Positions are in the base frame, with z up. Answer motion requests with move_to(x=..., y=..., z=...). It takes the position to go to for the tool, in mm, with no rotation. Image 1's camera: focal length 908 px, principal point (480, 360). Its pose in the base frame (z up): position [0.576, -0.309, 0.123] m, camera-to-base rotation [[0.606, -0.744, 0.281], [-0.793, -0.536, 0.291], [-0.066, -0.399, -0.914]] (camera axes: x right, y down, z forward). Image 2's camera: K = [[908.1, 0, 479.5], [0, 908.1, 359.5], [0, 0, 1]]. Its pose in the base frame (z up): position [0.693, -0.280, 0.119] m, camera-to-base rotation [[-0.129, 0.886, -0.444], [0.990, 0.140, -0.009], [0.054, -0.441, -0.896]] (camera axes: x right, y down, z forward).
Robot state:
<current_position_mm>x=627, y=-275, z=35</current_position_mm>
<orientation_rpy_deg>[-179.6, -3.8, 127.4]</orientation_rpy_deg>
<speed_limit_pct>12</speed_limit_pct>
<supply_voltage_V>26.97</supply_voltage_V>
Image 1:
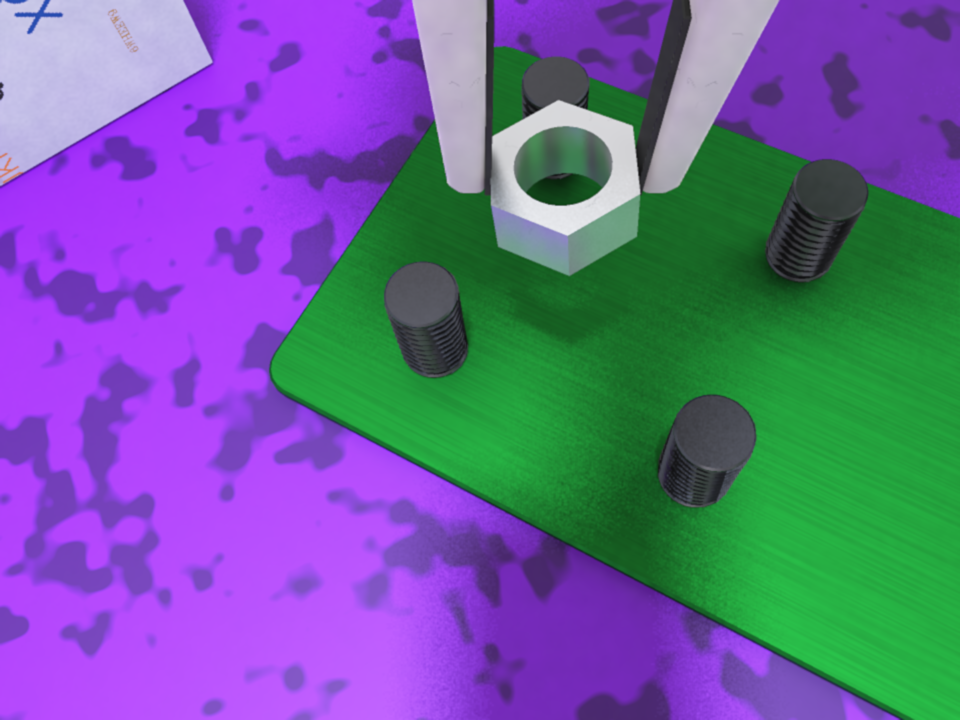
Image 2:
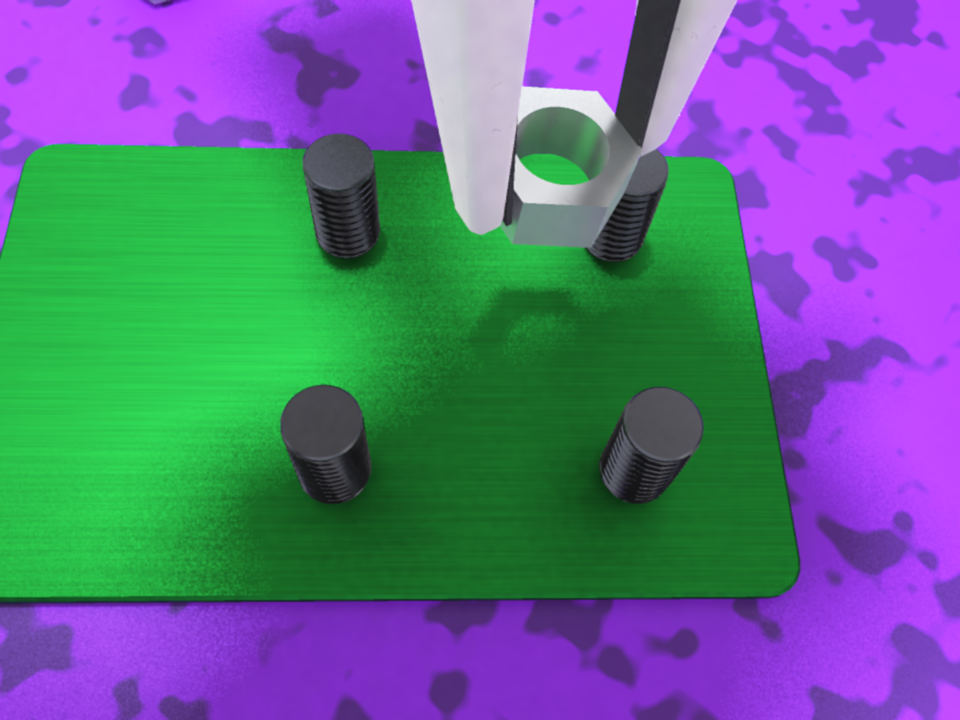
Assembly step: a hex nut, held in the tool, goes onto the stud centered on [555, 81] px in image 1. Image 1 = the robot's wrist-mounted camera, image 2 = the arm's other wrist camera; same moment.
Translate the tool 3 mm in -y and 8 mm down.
move_to(x=627, y=-278, z=27)

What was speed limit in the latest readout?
12%
